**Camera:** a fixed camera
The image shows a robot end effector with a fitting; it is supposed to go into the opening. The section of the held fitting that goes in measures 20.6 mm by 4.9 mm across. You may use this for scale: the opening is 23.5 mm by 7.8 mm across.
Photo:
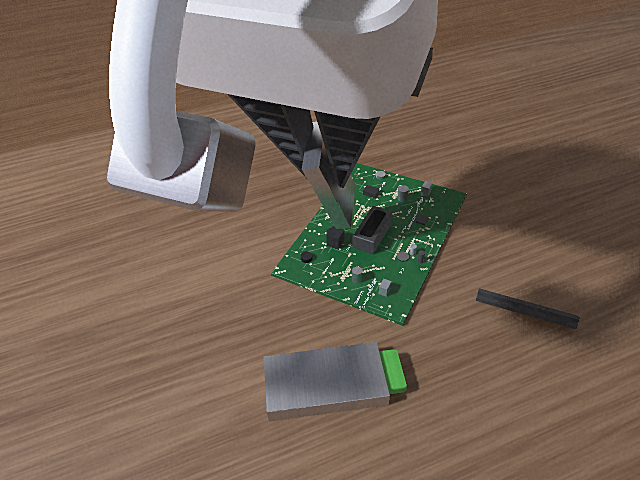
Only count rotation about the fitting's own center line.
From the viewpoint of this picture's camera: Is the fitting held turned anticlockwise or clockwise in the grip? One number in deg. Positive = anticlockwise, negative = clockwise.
14.5
